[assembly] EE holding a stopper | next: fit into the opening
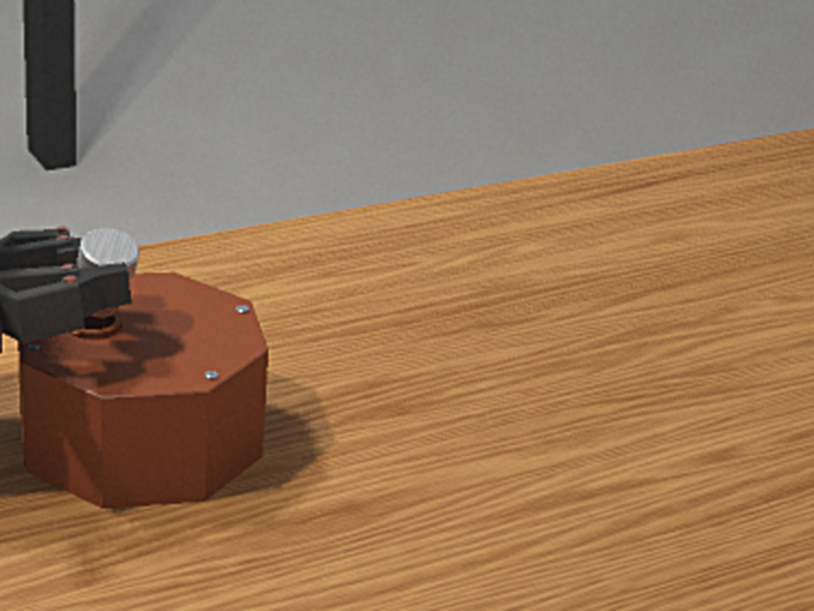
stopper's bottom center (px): (98, 304)
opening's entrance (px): (94, 319)
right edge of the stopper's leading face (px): (117, 306)
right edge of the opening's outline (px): (115, 319)
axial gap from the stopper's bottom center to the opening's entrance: 6.8 mm
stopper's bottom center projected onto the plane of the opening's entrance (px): (98, 318)
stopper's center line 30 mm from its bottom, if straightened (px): (98, 236)
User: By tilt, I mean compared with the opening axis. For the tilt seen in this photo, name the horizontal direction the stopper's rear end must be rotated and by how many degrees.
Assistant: Left, 8.8°
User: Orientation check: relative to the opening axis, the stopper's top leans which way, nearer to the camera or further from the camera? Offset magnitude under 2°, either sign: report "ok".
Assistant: nearer
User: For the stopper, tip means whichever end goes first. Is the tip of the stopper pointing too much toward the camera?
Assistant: No
